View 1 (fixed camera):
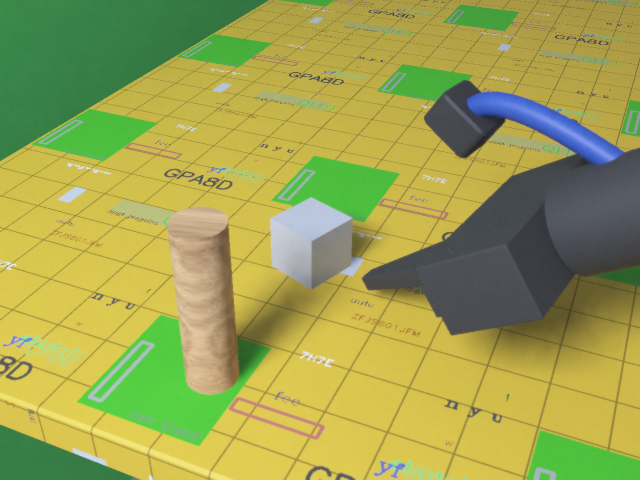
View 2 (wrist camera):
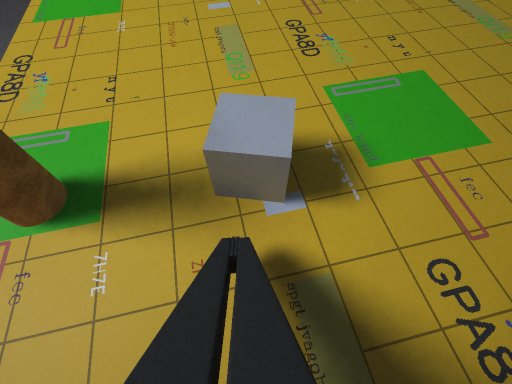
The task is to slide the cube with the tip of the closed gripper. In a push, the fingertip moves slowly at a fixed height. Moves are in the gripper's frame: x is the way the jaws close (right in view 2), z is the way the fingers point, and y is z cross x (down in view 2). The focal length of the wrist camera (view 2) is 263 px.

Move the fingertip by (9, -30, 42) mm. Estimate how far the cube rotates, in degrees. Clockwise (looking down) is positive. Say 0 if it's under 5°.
0
